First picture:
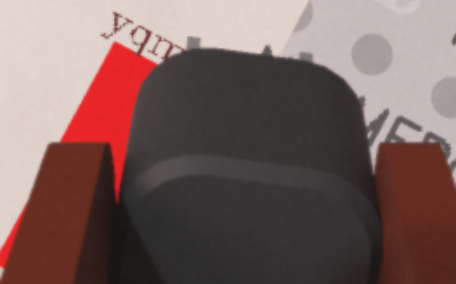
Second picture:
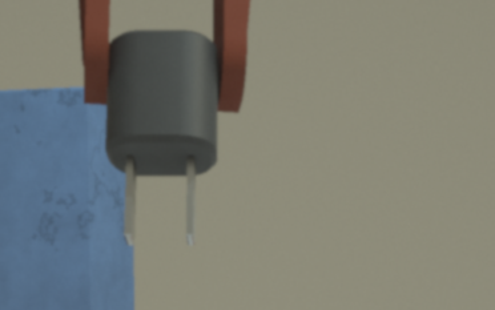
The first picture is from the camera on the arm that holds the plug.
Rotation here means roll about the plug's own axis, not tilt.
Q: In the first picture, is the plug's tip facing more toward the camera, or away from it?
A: Away
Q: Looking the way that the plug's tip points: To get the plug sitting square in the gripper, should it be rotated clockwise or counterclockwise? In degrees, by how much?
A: Counterclockwise, 8°
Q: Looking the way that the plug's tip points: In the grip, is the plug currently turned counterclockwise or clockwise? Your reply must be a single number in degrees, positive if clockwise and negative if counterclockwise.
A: +8
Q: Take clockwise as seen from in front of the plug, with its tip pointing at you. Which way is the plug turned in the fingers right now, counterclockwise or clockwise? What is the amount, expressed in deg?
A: Counterclockwise, 8°
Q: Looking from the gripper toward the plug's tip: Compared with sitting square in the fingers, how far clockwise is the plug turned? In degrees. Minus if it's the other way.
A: +8
